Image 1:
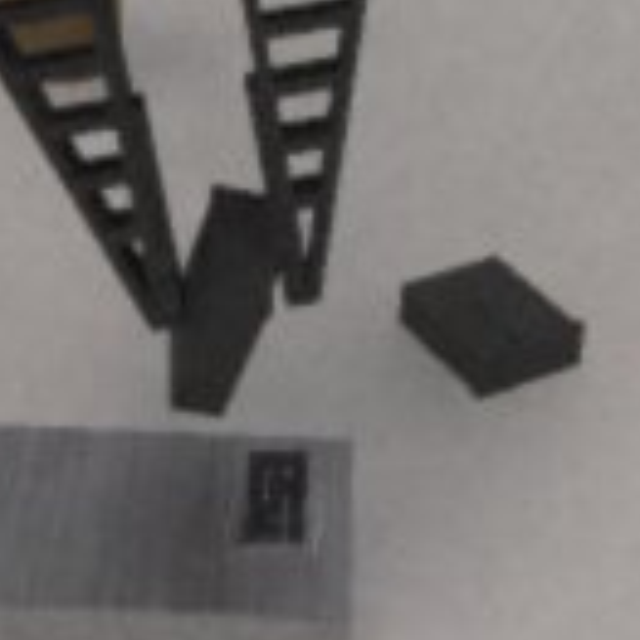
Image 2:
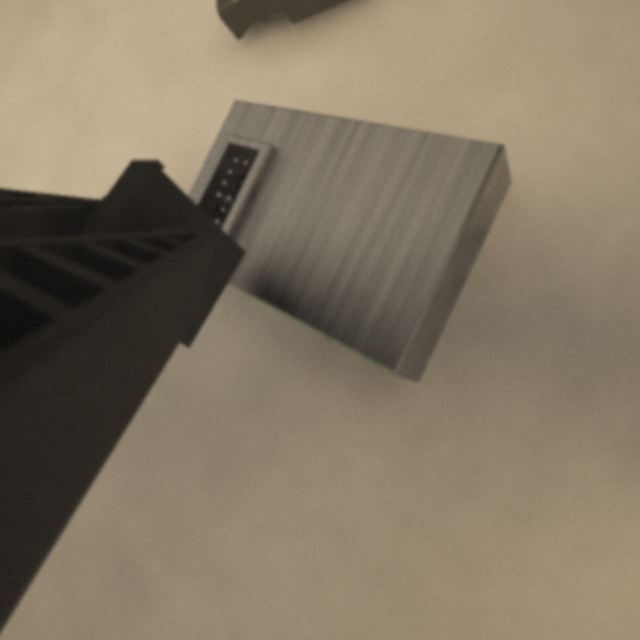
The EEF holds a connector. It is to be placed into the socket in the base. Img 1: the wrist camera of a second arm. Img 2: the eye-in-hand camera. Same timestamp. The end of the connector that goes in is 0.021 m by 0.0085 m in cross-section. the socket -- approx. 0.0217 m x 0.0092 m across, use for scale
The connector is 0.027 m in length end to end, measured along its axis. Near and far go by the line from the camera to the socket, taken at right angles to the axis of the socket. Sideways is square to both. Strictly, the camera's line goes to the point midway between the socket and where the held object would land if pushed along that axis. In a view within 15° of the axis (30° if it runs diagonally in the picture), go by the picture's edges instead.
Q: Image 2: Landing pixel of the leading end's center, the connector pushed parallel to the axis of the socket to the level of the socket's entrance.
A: (226, 302)
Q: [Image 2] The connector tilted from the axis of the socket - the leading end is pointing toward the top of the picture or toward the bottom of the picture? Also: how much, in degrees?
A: Down, 12°
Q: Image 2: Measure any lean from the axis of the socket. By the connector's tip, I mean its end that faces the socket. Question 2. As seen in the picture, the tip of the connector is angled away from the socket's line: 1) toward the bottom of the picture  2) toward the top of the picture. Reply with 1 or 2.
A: 1
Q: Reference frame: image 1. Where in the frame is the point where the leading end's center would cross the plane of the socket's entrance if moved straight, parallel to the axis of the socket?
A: (196, 402)
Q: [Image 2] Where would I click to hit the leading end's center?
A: (205, 294)
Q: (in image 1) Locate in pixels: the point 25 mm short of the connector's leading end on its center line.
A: (239, 255)
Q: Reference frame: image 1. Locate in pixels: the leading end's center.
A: (195, 361)
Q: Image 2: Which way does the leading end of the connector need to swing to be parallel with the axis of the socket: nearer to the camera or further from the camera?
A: Further
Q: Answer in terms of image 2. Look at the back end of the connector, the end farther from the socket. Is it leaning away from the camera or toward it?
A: Away
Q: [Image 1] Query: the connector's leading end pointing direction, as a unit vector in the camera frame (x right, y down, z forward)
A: [-0.30, 0.52, 0.80]
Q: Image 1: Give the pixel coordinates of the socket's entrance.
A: (275, 495)
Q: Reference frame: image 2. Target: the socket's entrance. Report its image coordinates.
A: (223, 188)
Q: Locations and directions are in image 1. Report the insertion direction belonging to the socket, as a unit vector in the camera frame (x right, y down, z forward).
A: [-0.02, 0.73, 0.68]
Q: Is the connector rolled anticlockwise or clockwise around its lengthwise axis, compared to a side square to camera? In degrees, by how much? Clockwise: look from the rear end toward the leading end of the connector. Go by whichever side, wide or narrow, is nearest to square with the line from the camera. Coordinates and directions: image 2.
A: Anticlockwise, 13°
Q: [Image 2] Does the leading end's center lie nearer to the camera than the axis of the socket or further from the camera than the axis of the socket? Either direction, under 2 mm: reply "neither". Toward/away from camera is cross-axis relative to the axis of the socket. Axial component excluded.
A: Nearer
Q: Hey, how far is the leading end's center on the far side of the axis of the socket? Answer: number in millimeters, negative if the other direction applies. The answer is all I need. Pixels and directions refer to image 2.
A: -15
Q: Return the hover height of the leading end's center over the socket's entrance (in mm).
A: 8 mm
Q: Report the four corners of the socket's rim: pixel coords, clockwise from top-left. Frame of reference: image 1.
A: (249, 449), (309, 452), (303, 544), (240, 541)
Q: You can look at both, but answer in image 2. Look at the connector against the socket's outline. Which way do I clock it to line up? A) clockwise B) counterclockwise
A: A
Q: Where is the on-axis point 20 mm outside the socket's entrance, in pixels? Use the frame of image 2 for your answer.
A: (171, 151)
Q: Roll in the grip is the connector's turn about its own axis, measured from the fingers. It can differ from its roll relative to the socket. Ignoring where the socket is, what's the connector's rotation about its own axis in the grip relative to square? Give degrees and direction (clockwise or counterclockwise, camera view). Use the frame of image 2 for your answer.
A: 6° clockwise
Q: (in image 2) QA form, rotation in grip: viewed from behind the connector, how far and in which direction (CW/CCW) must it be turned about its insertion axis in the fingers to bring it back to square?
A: 6° CCW
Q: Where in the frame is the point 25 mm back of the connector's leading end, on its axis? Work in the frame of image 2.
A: (115, 218)
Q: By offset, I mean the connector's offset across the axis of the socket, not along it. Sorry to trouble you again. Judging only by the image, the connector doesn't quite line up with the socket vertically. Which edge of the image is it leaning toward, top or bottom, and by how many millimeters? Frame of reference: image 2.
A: Bottom, 21 mm
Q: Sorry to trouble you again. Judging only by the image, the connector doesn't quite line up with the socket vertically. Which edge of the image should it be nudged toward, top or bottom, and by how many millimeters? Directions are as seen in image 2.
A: Top, 21 mm
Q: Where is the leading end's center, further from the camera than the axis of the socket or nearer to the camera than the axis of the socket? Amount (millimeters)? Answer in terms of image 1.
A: Further, 23 mm
